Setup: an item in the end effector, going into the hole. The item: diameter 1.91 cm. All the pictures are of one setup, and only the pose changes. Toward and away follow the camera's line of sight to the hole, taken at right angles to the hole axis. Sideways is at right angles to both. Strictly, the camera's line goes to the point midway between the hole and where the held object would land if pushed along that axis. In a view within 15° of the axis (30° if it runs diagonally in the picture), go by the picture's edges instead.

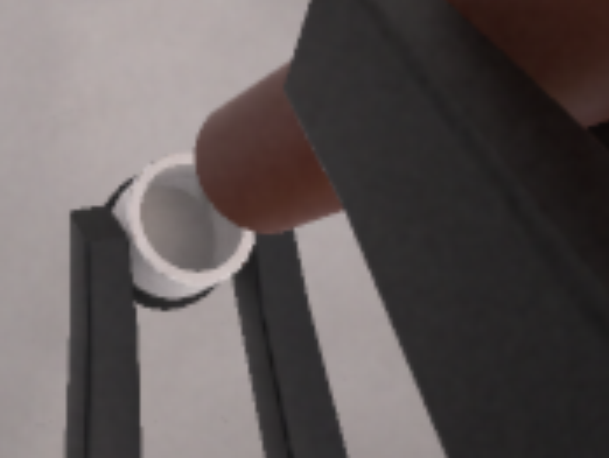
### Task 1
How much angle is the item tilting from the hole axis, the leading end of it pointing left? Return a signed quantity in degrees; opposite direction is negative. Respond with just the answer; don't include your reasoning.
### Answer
7

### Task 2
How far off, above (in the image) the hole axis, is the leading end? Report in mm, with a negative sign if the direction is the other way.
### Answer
-3.2

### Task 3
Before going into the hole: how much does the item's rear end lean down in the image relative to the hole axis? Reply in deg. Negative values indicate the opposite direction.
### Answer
1

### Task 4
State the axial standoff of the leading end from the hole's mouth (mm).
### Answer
60.1

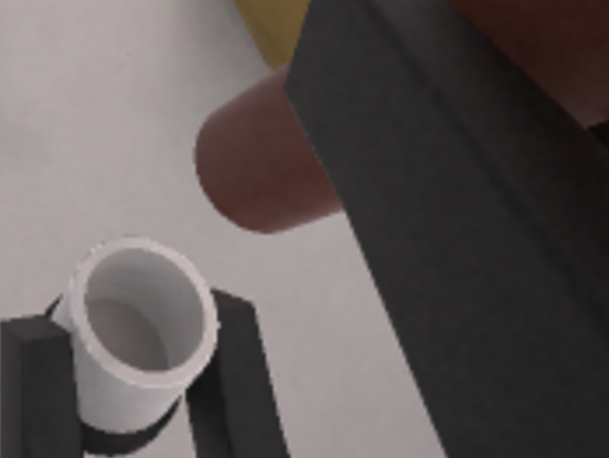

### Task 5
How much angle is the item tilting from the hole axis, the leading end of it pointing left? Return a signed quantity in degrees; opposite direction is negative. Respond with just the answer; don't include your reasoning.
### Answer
2

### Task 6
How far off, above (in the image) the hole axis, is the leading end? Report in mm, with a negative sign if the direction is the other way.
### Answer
5.6

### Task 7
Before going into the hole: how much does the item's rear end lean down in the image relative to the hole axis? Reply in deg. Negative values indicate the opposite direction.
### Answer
17

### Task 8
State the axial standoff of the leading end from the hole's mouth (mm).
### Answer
39.3

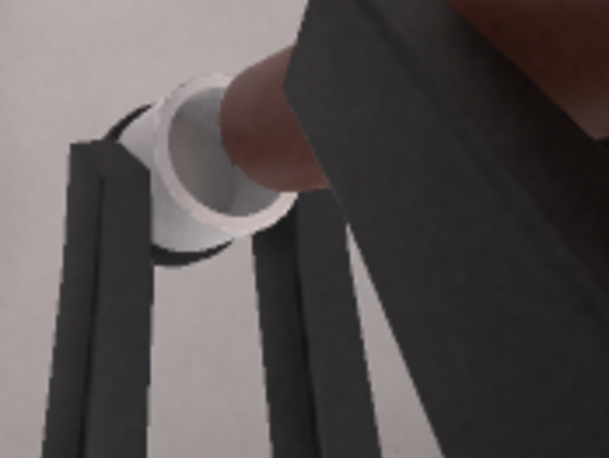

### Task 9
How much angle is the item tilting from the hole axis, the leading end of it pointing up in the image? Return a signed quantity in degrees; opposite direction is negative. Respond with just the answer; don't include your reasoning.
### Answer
4

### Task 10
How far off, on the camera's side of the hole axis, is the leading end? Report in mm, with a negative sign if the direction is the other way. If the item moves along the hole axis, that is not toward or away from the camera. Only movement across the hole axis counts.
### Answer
-1.8

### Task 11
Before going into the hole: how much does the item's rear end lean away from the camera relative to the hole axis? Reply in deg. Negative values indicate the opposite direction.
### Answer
-7

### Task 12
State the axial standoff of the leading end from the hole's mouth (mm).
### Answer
15.8

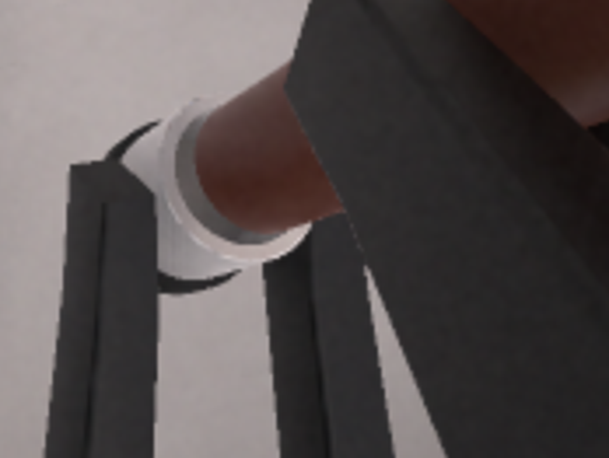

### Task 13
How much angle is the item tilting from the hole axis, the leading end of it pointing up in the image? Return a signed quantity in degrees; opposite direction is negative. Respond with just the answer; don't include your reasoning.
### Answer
0

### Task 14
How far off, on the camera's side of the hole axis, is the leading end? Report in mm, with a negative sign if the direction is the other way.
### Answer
0.0

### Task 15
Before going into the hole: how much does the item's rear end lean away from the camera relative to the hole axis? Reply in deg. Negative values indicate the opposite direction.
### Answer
0

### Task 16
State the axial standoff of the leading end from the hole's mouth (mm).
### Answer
6.4

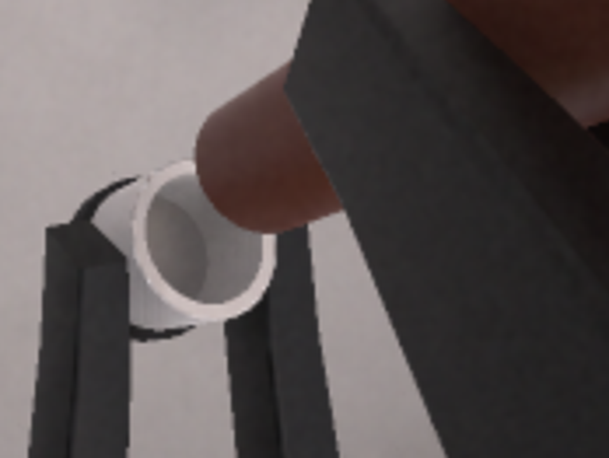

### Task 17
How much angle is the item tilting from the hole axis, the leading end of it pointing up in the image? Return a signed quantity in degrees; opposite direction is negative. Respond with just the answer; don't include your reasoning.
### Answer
-1

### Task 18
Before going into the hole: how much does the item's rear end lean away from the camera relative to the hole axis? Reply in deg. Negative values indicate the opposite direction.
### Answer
-2

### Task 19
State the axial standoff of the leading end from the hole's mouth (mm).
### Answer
25.2

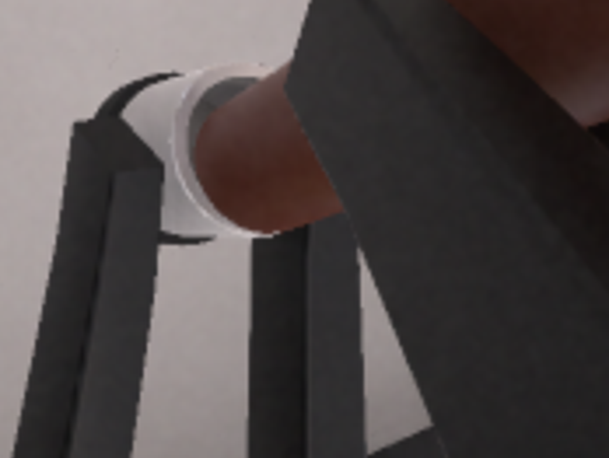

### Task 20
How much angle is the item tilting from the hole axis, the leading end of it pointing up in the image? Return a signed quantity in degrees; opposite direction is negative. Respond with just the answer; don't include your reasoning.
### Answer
-9

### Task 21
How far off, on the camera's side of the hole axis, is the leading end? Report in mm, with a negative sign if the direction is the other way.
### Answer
0.5

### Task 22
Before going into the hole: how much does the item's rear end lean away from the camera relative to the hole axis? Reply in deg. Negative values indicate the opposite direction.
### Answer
-3

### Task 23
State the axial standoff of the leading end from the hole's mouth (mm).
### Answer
1.7

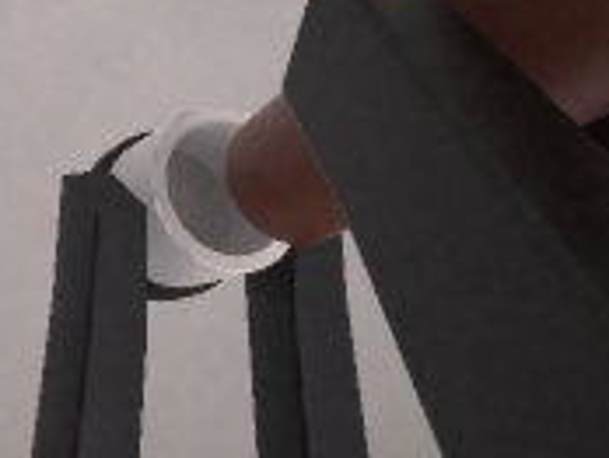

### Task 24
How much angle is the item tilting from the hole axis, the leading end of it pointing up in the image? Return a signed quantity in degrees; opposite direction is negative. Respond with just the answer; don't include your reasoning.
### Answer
-4

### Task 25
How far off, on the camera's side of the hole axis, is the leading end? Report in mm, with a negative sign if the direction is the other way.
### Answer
-3.0

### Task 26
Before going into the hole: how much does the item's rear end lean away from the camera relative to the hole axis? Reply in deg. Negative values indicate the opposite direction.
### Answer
-5

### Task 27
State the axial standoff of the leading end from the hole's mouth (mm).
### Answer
13.1

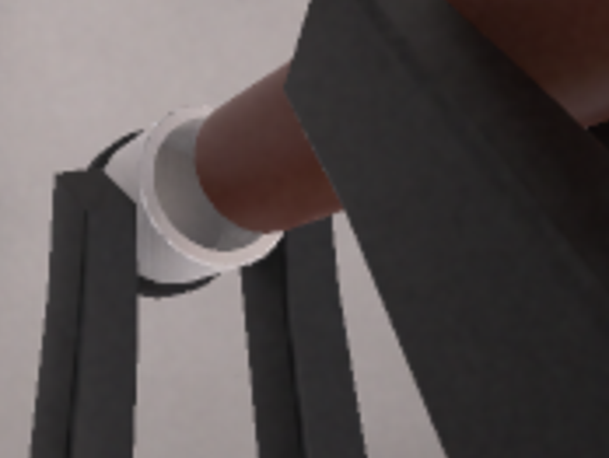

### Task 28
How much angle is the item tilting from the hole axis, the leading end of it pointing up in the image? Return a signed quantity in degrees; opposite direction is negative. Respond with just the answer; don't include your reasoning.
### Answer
0

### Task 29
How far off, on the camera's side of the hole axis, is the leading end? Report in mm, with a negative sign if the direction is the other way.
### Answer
-0.3

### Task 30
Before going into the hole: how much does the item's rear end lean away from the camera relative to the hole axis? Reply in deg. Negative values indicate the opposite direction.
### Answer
0

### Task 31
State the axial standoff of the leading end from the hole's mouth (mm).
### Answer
14.8
